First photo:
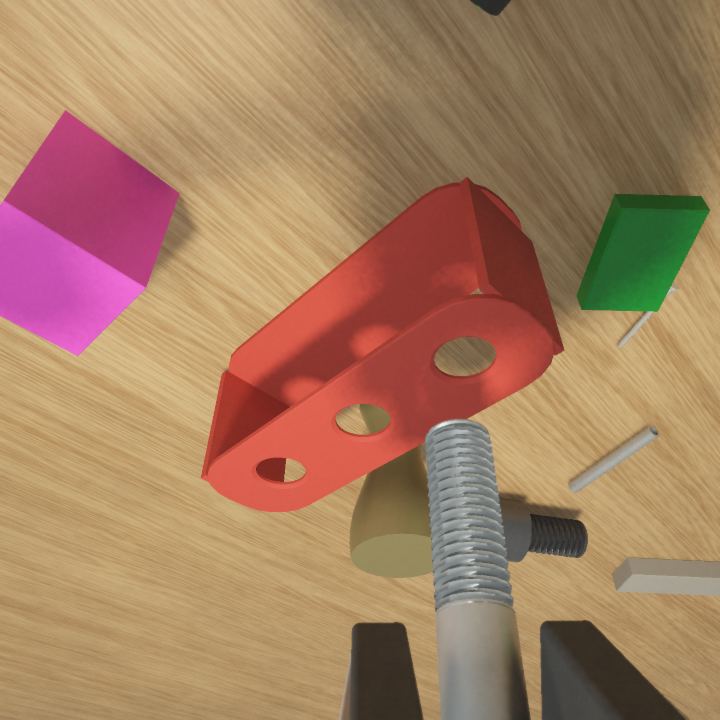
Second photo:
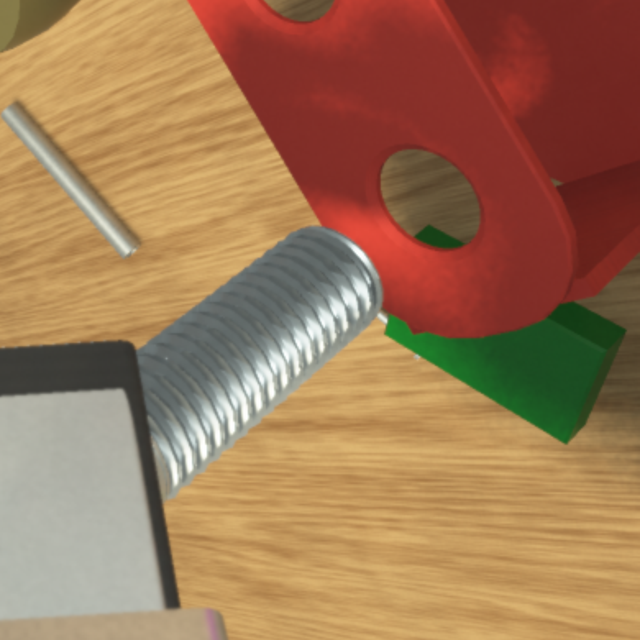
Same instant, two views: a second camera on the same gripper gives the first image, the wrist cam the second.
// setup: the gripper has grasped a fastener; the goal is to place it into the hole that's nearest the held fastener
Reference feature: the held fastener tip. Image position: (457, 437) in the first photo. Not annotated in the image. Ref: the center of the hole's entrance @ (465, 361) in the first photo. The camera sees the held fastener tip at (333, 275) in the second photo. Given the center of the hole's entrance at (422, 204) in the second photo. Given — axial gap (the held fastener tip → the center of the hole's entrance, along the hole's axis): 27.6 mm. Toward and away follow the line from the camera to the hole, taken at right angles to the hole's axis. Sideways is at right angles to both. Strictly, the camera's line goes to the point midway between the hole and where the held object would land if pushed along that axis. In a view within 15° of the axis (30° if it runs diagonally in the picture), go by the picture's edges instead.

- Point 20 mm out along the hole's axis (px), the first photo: (474, 419)
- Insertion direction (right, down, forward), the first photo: [0.00, -0.74, 0.68]
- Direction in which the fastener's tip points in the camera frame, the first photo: [0.03, -0.72, 0.69]
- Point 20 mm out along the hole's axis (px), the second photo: (343, 267)
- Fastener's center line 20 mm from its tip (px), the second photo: (241, 350)
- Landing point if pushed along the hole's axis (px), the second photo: (447, 184)
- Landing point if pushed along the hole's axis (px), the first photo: (447, 354)
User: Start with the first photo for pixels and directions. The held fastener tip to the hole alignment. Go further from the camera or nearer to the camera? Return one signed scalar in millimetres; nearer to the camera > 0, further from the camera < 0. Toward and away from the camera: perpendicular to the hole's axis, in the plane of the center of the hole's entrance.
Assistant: -4.0
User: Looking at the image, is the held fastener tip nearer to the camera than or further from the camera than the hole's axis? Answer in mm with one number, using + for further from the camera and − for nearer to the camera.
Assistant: -4.0
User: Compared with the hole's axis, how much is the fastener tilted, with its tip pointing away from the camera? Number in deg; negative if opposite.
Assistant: 1
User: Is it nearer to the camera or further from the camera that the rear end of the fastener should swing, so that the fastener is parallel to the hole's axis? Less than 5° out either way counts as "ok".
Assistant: ok
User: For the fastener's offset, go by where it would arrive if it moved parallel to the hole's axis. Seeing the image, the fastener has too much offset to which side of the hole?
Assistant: The left
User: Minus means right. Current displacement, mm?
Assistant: 4.6 mm
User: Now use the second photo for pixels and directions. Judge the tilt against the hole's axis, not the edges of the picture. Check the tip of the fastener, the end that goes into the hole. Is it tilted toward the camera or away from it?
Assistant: Away from it
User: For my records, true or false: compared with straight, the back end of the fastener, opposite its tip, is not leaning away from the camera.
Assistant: True
